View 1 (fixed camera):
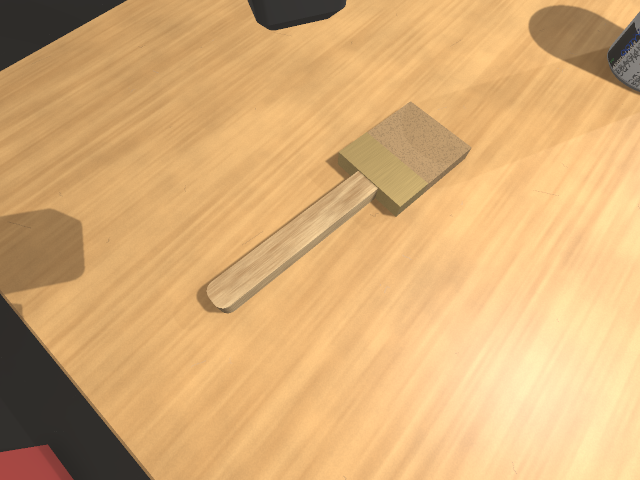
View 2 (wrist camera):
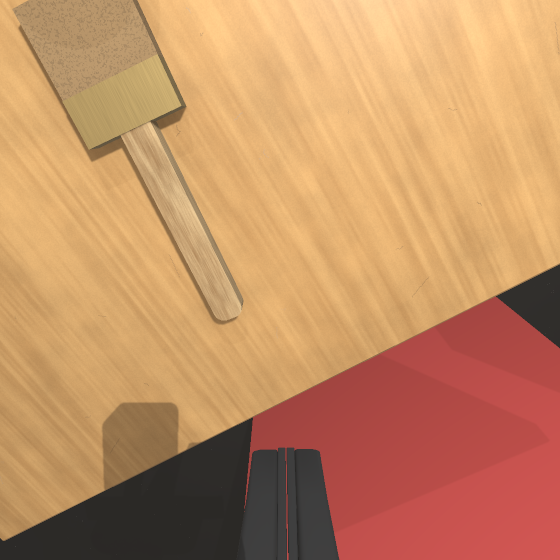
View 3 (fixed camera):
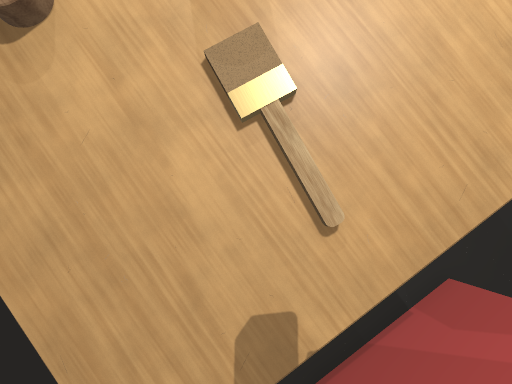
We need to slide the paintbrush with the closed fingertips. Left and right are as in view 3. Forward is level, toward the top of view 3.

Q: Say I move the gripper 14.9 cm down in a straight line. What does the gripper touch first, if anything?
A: Nothing
